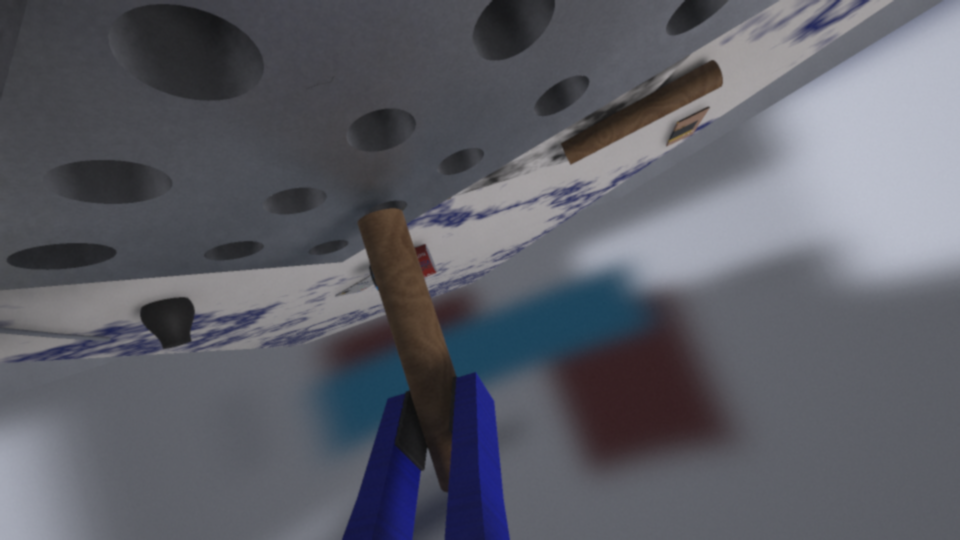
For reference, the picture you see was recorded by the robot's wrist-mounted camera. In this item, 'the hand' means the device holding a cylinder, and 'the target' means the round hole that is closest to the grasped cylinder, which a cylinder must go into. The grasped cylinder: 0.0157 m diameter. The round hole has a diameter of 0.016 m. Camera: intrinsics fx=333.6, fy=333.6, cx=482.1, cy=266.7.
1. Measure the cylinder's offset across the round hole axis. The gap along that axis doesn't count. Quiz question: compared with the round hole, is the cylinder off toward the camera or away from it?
Toward it
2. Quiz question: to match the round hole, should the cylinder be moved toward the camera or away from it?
Away from it
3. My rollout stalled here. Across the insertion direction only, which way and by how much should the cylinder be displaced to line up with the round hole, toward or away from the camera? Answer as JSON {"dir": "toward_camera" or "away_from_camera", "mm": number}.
{"dir": "away_from_camera", "mm": 7}
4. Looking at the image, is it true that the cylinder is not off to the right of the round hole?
Yes
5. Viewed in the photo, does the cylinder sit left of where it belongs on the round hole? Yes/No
Yes
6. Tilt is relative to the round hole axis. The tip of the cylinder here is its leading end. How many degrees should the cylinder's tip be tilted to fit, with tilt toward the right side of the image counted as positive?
-2°
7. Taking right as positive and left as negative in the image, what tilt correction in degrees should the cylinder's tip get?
-2°
